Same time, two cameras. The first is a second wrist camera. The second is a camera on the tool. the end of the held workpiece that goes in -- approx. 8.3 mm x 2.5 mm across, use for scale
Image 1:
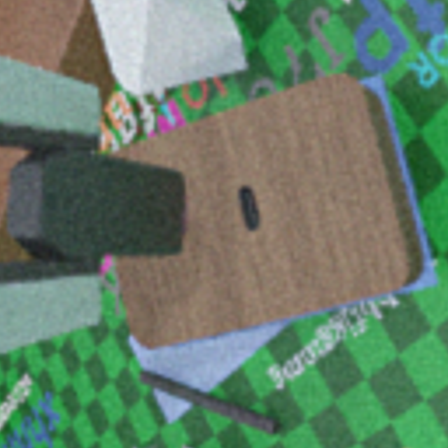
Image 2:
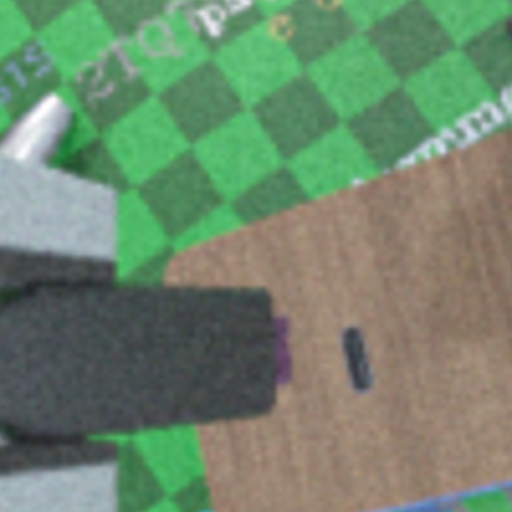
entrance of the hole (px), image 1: x=249, y=208
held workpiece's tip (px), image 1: x=180, y=214
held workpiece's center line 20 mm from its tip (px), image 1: x=126, y=209
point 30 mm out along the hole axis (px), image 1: x=179, y=204
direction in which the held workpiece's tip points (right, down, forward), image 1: [0.32, 0.04, 0.95]
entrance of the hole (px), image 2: x=356, y=359
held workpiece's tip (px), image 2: x=282, y=350
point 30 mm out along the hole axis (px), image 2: x=233, y=363
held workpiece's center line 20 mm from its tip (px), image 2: x=173, y=355
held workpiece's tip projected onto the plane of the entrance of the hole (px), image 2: x=375, y=349
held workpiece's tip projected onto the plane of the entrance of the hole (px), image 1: x=236, y=215

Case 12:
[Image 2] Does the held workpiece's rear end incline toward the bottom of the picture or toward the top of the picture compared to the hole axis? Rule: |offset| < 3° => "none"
none

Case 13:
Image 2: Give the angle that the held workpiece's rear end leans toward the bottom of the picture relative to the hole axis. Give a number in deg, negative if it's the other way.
1

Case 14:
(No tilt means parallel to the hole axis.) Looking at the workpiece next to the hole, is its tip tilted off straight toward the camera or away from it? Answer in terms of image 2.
Its tip is tilted off toward the camera.

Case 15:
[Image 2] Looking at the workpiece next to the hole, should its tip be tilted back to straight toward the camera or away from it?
Its tip should be tilted back away from the camera.

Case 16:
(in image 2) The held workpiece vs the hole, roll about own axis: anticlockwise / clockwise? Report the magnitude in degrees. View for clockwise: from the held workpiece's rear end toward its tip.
clockwise, 15°

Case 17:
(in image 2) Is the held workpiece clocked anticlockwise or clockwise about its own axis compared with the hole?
clockwise

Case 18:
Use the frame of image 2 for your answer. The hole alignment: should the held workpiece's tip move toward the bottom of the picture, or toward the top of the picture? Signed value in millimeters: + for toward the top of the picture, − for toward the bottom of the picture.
-1

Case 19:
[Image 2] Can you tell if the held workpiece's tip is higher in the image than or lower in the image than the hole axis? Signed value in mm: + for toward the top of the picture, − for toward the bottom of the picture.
1

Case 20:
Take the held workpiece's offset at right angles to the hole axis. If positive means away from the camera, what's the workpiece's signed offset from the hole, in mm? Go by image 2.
-3 mm

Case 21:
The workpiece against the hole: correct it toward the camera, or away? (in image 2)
away
